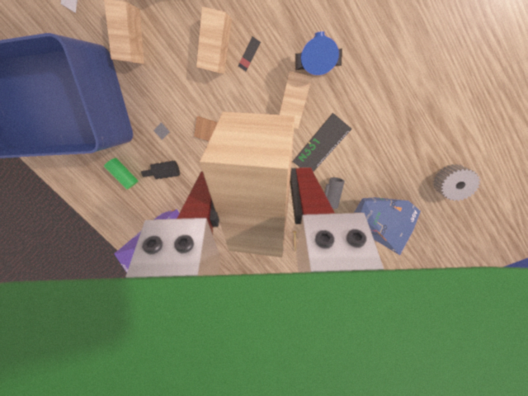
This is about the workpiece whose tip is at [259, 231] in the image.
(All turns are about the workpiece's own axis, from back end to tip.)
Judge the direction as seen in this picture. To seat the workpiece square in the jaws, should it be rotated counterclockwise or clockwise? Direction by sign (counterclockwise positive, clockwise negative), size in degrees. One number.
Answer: 10
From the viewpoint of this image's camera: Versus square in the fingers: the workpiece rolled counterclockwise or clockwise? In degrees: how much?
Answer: Clockwise, 10°
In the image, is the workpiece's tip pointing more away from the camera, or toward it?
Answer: Away
